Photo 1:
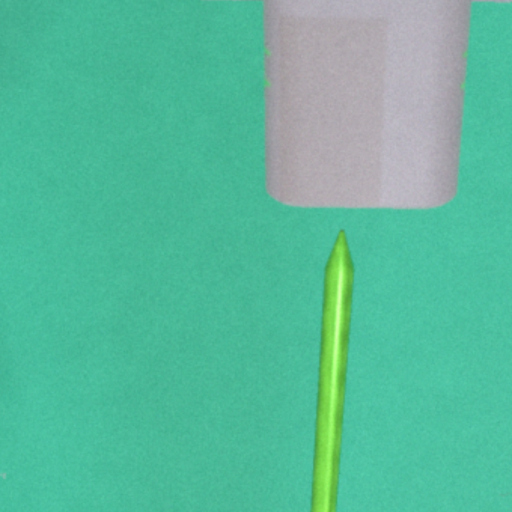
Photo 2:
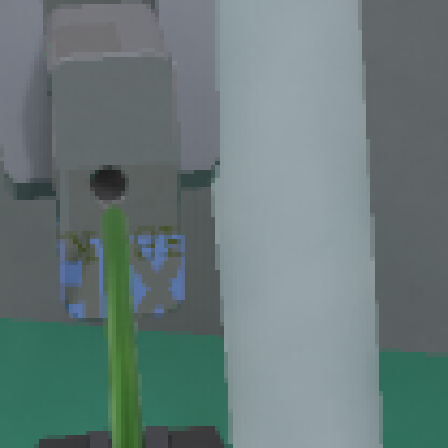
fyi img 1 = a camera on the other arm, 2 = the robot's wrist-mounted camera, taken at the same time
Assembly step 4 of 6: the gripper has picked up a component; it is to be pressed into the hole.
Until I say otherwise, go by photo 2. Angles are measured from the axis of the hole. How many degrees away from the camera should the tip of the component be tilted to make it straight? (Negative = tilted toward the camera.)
2.8°
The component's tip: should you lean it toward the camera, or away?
away
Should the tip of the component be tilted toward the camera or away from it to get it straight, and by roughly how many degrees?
Away from the camera, 2.8°
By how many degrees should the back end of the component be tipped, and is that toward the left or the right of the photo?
2.3°, toward the right.
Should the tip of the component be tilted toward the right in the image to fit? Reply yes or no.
no
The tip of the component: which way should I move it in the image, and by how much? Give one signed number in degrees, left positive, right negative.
2.3°
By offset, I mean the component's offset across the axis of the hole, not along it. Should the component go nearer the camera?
No
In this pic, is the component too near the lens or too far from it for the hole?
Too near
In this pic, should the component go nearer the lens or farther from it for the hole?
Farther
